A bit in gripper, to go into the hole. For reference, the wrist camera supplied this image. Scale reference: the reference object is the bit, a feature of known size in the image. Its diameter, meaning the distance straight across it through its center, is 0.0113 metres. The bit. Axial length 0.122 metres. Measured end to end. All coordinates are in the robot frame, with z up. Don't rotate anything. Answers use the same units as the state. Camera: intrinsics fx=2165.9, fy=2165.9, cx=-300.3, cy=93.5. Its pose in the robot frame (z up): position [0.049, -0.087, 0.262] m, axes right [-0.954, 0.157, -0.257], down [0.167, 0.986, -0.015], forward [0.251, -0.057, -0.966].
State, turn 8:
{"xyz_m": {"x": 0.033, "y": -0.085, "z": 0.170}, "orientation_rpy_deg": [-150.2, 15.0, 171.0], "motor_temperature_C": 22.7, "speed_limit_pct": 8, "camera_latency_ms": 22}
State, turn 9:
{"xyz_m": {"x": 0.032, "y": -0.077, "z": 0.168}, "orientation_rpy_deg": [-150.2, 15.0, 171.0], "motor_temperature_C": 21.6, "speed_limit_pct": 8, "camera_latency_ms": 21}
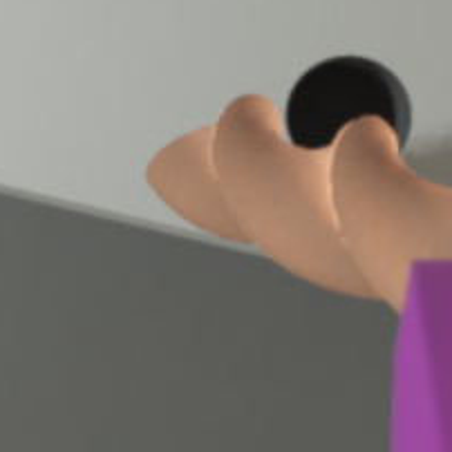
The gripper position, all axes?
{"x": 0.032, "y": -0.077, "z": 0.168}

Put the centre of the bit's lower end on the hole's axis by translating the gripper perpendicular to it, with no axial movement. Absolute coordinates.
{"x": 0.020, "y": -0.078, "z": 0.168}

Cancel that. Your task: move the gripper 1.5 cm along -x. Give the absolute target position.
{"x": 0.017, "y": -0.077, "z": 0.168}
